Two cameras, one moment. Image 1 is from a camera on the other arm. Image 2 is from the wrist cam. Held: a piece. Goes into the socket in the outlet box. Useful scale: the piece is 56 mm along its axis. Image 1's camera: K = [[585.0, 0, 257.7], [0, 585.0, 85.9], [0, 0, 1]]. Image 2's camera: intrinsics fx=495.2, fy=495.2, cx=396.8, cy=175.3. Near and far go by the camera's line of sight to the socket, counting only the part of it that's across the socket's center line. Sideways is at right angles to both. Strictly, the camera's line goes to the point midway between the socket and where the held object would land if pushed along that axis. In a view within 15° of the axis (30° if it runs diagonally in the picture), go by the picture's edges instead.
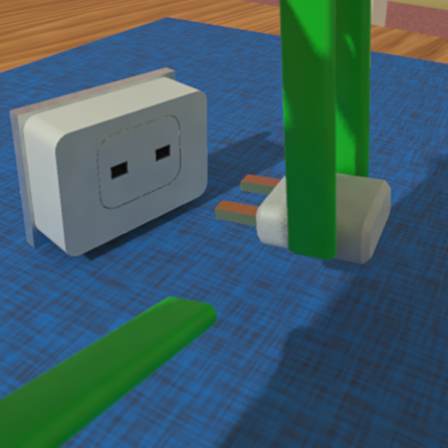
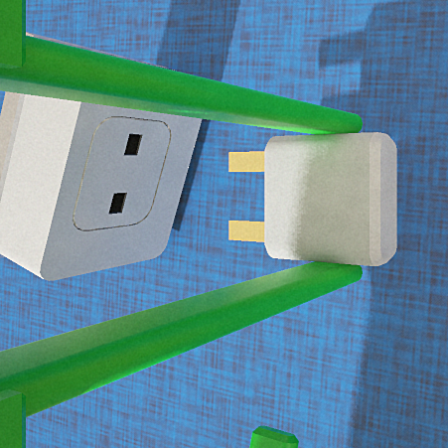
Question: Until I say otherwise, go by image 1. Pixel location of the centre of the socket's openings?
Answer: (141, 161)
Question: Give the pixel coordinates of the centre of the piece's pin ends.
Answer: (231, 194)
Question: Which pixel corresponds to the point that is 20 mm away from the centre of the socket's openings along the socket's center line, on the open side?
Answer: (172, 178)
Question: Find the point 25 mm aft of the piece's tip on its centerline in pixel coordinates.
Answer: (293, 205)
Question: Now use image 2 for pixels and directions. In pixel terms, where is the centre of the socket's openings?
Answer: (125, 174)
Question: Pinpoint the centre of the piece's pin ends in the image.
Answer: (232, 195)
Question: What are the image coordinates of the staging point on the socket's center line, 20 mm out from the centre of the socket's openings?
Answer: (168, 193)
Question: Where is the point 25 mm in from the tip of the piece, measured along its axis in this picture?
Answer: (295, 197)
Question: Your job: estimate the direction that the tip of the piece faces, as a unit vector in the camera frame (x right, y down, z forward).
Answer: [-0.92, 0.00, 0.40]
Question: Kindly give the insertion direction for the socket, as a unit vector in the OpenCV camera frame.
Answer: [-0.89, -0.34, 0.30]
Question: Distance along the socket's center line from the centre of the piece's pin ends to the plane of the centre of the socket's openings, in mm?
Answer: 44.4 mm
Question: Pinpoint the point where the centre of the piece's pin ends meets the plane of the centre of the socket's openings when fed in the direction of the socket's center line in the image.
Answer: (132, 152)
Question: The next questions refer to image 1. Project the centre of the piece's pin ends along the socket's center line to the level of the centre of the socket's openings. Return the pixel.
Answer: (158, 155)
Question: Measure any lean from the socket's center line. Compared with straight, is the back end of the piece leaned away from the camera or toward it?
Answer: Away from the camera
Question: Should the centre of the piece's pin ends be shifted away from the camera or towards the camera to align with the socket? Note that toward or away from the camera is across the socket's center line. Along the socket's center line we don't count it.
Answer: Towards
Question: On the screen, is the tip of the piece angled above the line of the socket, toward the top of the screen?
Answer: No
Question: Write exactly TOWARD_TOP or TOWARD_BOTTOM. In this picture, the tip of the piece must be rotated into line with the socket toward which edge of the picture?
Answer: TOWARD_TOP
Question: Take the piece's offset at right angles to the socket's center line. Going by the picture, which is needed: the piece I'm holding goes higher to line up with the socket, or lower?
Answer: lower
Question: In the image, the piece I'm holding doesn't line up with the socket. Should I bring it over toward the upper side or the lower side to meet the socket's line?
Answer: lower
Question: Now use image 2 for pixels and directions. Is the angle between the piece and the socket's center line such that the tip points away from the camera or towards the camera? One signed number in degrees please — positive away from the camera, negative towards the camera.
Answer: 11
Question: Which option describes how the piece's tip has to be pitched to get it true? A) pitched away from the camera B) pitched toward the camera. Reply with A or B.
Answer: B
